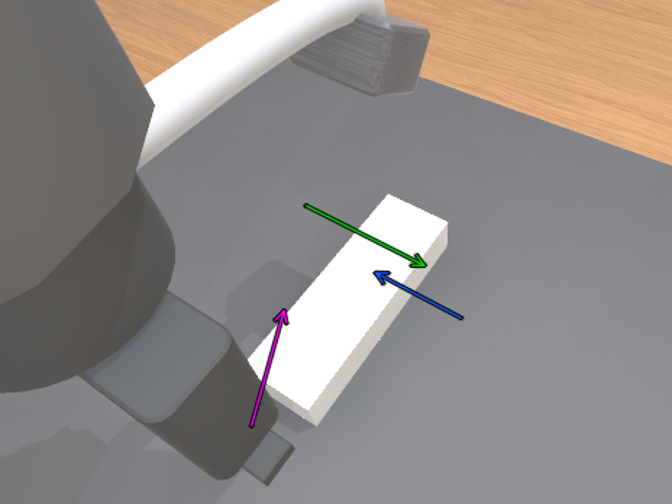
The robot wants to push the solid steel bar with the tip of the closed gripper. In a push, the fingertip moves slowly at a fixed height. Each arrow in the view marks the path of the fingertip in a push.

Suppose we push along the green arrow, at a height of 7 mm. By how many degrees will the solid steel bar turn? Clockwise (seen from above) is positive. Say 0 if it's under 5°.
34

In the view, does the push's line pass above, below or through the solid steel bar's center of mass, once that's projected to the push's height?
Above it

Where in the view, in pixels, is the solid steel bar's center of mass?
(355, 299)

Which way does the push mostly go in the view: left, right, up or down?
right

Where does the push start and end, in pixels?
From (305, 205) to (424, 265)
